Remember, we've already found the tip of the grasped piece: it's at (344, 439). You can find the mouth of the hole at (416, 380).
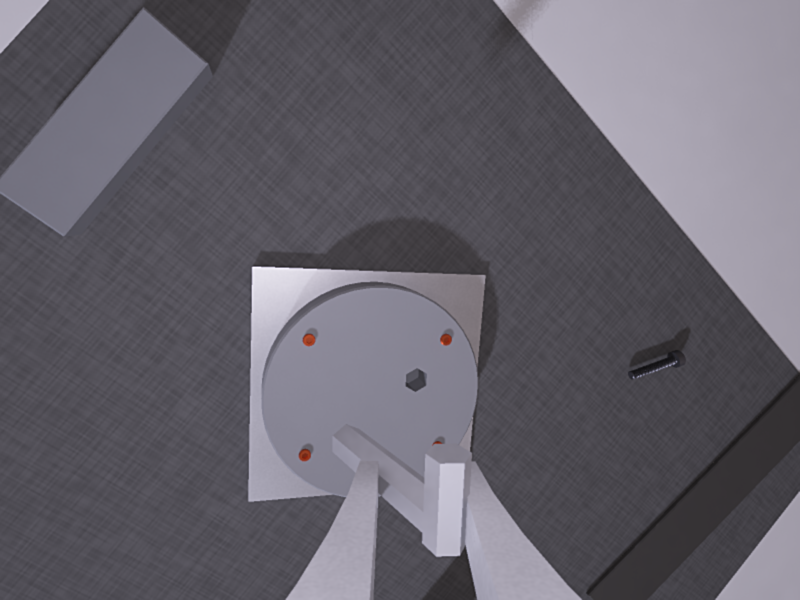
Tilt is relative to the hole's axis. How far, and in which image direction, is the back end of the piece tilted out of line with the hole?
19° to the right

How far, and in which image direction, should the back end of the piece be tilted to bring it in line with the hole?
19° to the left

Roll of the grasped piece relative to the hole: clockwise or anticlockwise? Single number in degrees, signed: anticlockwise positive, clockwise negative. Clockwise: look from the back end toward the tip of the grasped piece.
3

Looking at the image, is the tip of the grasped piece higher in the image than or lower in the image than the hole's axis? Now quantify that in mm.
Higher, 5.9 mm
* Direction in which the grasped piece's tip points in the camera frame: [-0.56, -0.17, 0.81]
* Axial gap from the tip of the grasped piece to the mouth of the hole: 55.0 mm
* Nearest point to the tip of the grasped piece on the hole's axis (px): (476, 444)
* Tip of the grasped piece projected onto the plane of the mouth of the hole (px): (320, 372)
